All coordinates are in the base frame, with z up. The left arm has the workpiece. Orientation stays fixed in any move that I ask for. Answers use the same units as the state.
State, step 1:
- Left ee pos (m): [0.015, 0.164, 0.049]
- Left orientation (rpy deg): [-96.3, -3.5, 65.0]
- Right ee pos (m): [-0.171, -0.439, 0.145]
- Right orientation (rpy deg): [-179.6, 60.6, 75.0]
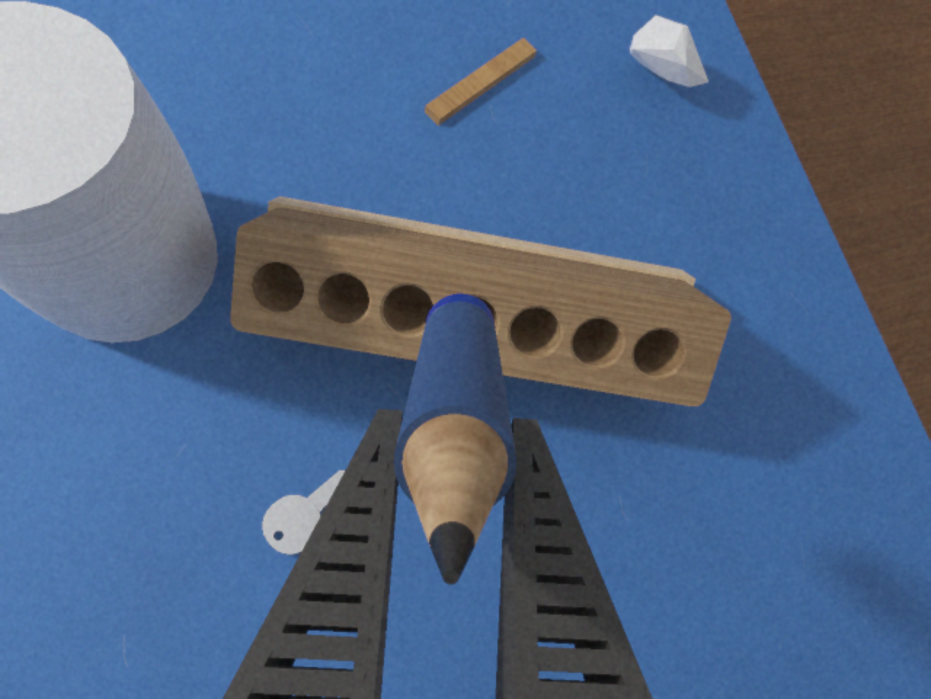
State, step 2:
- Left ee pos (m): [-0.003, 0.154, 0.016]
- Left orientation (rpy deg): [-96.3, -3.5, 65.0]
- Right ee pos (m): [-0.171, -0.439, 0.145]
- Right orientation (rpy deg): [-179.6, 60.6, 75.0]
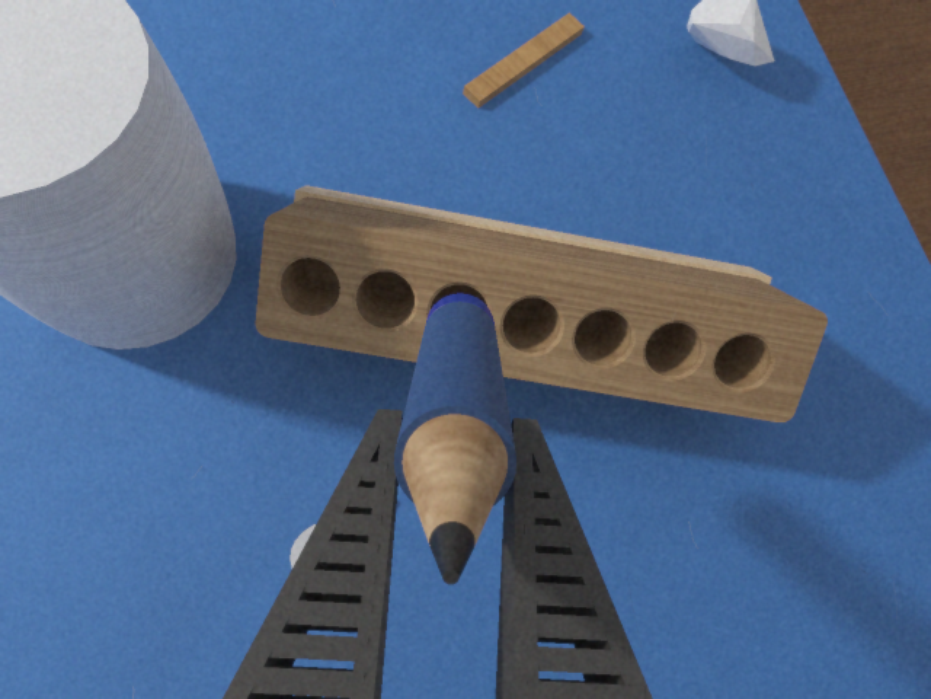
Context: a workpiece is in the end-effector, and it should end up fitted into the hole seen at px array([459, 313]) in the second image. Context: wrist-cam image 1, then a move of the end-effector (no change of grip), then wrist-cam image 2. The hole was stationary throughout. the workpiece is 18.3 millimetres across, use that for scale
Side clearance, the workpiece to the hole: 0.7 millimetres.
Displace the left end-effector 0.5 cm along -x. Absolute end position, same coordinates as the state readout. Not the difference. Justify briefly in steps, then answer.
Now at [-0.003, 0.154, 0.016]
Move by [-0.005, 0.000, 0.000]
x: -0.003 - 0.005 = -0.008
y: 0.154 + 0.000 = 0.154
z: 0.016 + 0.000 = 0.016
Answer: [-0.008, 0.154, 0.016]
